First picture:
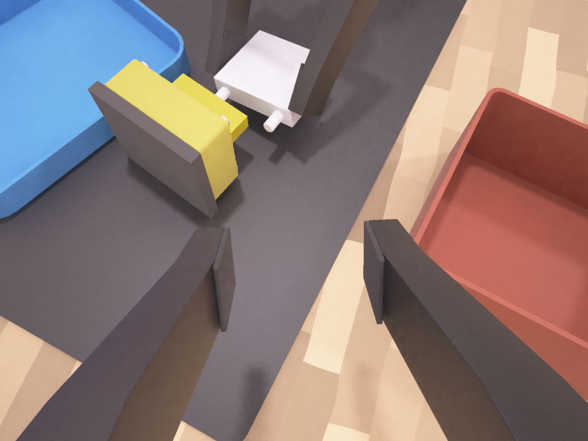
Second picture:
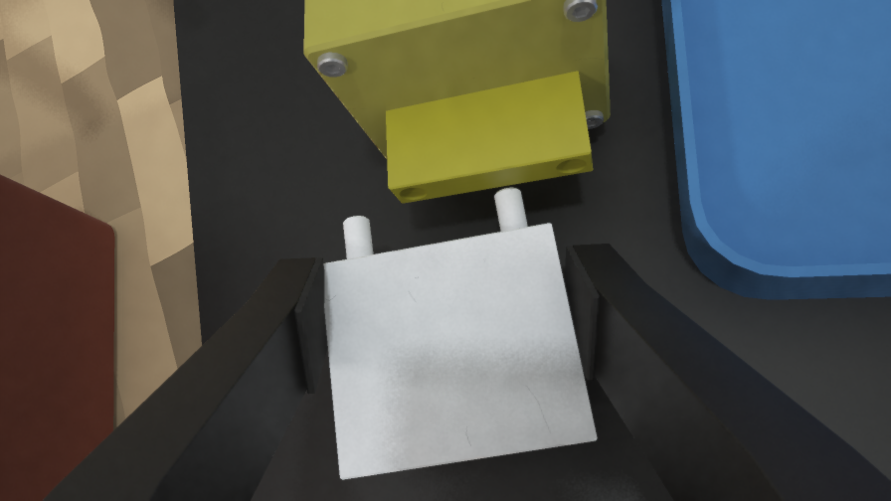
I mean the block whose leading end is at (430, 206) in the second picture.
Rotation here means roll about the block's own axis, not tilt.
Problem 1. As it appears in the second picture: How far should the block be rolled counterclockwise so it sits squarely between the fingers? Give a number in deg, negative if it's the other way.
-6.1
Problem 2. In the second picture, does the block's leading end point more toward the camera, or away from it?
away
